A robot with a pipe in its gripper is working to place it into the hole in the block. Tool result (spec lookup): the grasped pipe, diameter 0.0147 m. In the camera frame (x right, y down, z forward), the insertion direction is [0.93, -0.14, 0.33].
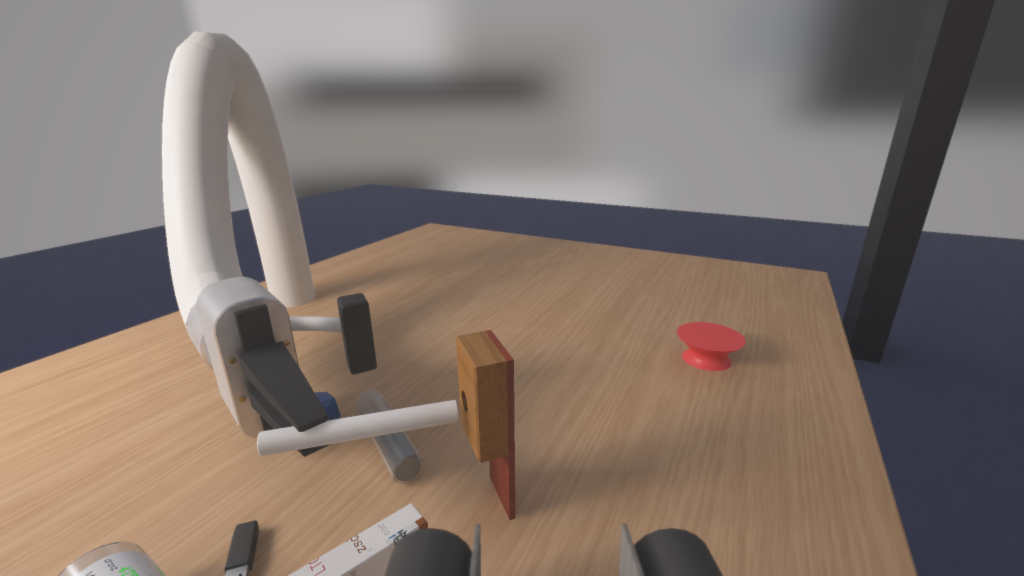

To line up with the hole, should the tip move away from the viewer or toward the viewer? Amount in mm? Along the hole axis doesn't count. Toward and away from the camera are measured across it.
Hard to tell from this view: probably between 11.0 mm toward and 4.0 mm away. I'd look again from closer, or from another side.

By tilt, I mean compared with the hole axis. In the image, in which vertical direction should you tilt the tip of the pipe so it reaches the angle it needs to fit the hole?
Up

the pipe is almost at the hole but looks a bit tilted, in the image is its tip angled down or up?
its tip is angled down.

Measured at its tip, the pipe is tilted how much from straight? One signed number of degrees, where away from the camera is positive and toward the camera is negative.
-5°

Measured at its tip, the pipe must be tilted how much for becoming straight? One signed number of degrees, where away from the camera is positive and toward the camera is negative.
+5°
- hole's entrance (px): (464, 401)
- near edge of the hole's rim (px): (466, 400)
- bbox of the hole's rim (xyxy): [461, 390, 467, 412]
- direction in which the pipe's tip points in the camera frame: [0.97, -0.11, 0.23]
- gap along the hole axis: 5.8 mm
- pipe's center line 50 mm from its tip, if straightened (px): (380, 428)
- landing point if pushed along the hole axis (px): (464, 408)
